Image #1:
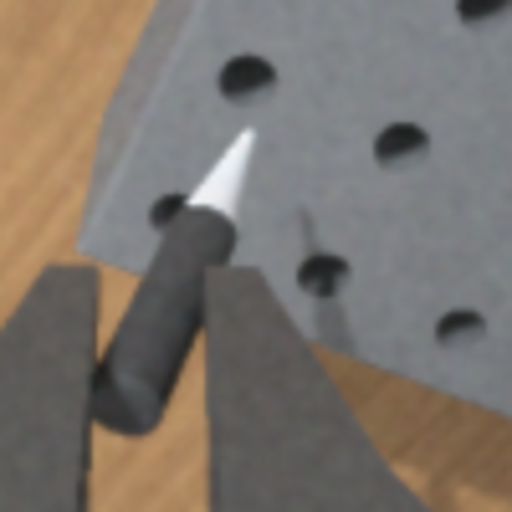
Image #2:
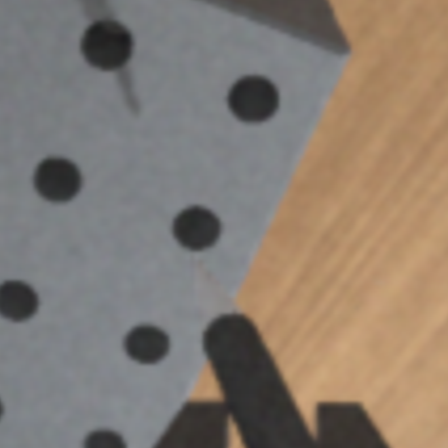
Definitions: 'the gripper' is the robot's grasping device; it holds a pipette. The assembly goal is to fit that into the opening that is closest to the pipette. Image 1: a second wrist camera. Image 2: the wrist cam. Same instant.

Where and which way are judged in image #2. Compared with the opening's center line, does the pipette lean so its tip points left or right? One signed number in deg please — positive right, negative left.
-12
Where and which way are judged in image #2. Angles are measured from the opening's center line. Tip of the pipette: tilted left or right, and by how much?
Left by 12°
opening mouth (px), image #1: (248, 81)
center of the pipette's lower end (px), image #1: (250, 134)
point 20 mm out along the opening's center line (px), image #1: (249, 141)
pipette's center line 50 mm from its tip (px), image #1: (158, 329)
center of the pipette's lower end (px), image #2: (193, 258)
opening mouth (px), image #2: (196, 228)
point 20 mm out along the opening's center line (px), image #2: (194, 276)
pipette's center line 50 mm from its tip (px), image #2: (266, 415)
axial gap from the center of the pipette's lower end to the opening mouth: 15 mm
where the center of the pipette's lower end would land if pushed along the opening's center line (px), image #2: (195, 222)
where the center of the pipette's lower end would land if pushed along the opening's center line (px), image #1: (249, 88)
